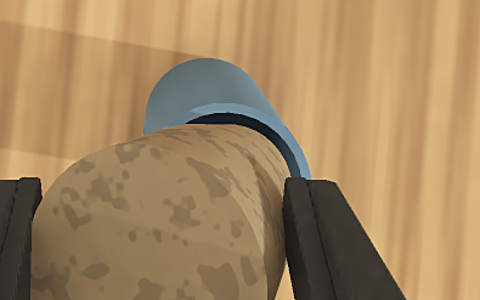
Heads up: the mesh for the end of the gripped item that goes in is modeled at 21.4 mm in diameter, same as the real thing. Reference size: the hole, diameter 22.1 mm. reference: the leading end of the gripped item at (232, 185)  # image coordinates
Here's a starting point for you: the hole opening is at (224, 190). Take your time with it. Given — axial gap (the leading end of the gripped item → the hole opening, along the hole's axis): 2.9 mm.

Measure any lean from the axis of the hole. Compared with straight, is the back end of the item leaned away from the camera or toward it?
Toward the camera
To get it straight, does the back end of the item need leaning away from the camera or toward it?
Away from the camera
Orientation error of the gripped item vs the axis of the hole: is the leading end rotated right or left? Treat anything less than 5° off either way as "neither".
Right
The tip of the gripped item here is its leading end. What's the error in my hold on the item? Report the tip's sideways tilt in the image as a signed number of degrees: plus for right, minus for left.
16°
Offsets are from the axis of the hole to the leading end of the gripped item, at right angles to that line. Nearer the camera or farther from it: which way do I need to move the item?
Farther from it.
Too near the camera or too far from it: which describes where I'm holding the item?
Too near the camera.
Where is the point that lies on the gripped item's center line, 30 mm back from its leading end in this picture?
(163, 253)
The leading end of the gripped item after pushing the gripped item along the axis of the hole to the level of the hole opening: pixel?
(230, 178)
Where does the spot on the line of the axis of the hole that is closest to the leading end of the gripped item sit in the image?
(226, 198)
